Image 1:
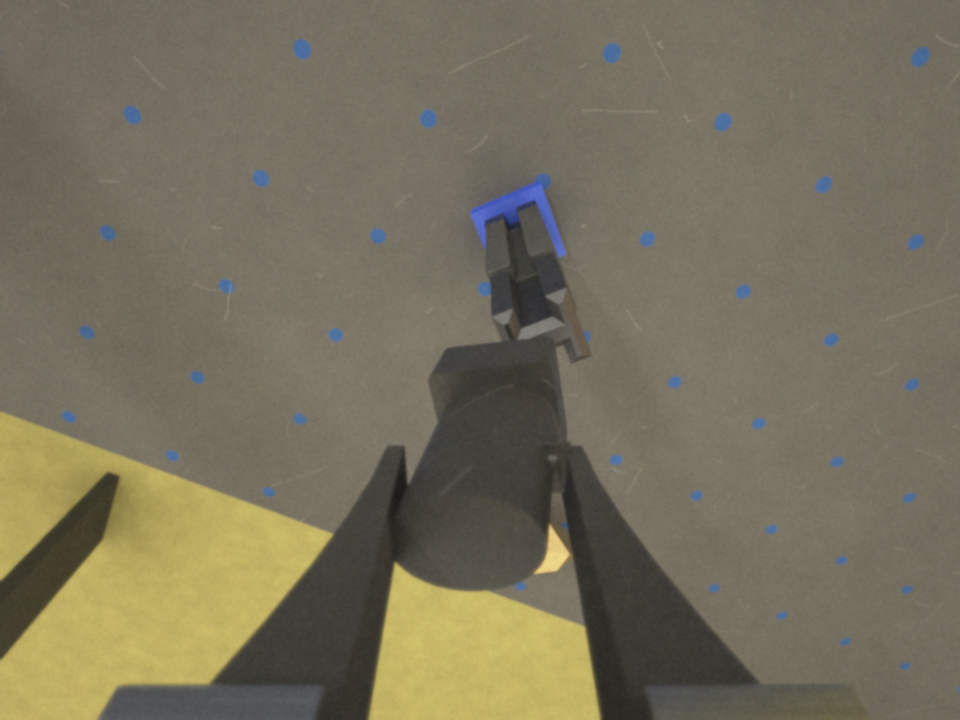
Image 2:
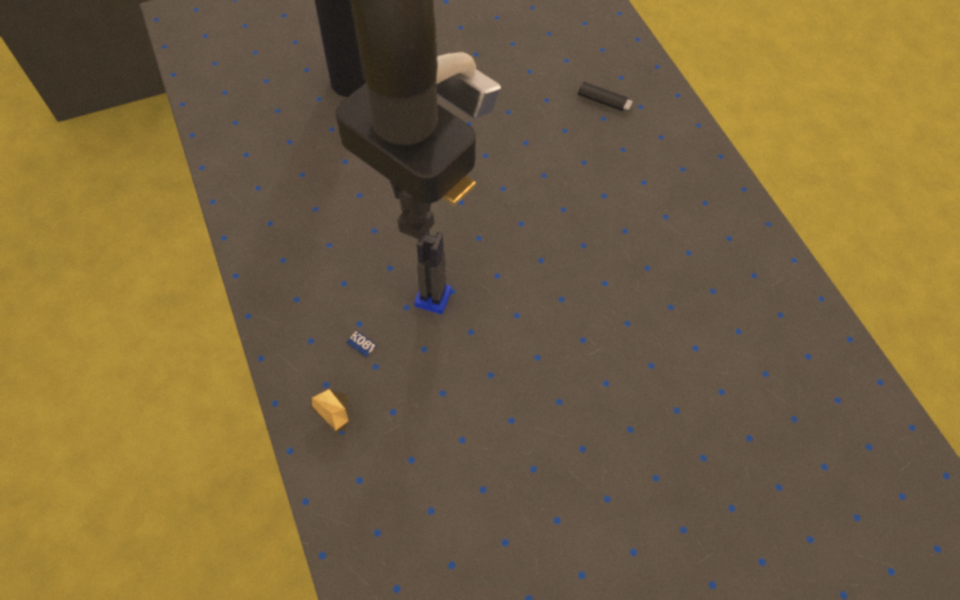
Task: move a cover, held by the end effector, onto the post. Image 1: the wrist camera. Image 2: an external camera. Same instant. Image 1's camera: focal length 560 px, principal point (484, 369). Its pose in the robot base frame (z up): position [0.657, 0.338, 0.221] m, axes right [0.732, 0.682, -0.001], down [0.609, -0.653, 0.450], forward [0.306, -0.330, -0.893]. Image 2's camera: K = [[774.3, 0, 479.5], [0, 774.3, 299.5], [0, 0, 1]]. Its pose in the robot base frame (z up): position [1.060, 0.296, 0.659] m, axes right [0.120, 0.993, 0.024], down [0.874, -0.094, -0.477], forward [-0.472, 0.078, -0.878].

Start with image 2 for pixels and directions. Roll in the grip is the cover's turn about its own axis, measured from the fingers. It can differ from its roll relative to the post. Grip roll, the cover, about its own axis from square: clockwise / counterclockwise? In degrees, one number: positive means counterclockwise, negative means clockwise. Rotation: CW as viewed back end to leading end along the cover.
+10
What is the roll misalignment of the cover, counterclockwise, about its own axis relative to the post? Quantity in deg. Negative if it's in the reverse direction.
-12
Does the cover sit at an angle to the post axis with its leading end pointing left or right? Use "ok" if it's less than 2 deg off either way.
right
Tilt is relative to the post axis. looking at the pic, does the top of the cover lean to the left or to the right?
left
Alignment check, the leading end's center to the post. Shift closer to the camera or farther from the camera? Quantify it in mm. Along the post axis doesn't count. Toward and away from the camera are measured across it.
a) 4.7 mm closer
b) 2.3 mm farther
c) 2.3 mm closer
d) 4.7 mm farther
c
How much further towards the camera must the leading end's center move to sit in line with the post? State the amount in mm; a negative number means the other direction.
+2.3
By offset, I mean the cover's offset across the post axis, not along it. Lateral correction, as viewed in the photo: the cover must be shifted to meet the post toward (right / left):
Right
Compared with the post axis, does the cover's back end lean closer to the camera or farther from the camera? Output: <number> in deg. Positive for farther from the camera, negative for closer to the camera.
+8
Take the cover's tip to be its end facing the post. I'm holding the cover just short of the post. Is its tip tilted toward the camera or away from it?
Toward the camera.
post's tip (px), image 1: (543, 340)
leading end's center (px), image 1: (506, 392)
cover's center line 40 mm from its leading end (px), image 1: (471, 520)
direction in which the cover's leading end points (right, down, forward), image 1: [0.16, -0.40, 0.90]
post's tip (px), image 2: (429, 237)
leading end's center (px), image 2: (417, 226)
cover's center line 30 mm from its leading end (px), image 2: (412, 201)
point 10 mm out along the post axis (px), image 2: (429, 231)
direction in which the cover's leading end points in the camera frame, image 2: [0.07, 0.59, 0.80]
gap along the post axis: 13.9 mm
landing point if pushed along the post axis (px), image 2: (417, 236)
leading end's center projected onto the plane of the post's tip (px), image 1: (504, 362)
